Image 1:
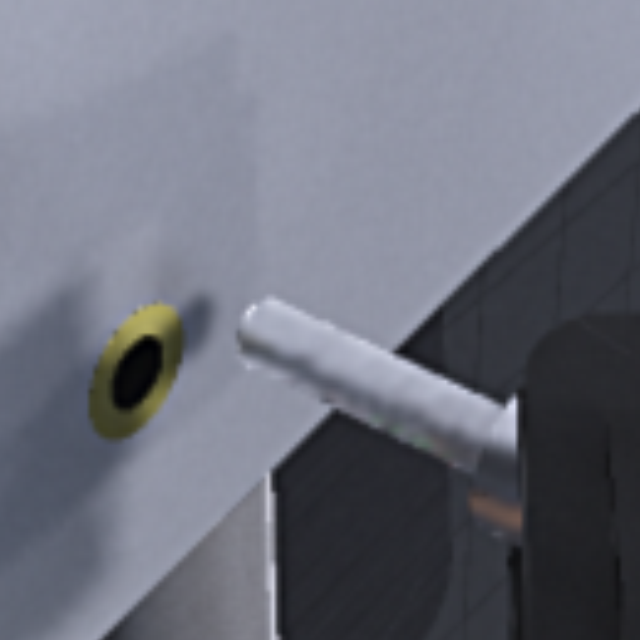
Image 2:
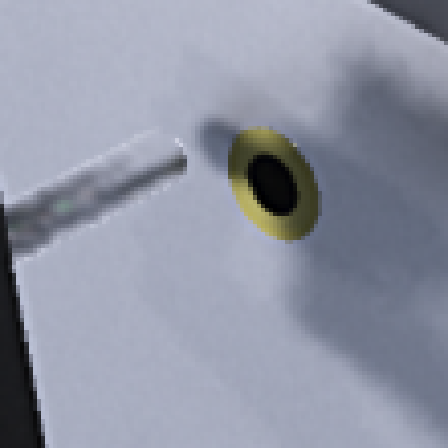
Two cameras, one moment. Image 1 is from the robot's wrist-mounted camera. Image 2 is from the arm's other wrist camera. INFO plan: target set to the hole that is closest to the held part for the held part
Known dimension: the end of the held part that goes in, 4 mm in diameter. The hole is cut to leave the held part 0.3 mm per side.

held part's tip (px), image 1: x=251, y=327
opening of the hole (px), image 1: x=136, y=372
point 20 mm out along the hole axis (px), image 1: x=431, y=518
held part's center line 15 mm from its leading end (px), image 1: x=470, y=432
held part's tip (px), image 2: x=171, y=152
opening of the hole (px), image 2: x=273, y=184
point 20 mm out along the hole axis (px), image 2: x=49, y=302
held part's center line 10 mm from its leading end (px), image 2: x=62, y=208
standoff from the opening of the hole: 2.9 mm
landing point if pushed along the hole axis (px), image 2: x=202, y=137
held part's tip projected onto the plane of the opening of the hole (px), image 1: x=211, y=308
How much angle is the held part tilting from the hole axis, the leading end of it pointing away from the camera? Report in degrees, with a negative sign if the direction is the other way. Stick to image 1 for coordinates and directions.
0
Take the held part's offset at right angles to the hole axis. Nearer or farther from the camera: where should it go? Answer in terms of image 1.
nearer
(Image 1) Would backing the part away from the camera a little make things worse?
Yes
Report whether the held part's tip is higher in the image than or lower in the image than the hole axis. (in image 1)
higher
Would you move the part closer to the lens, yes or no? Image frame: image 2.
Yes
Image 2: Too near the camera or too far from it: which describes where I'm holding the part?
Too far from it.
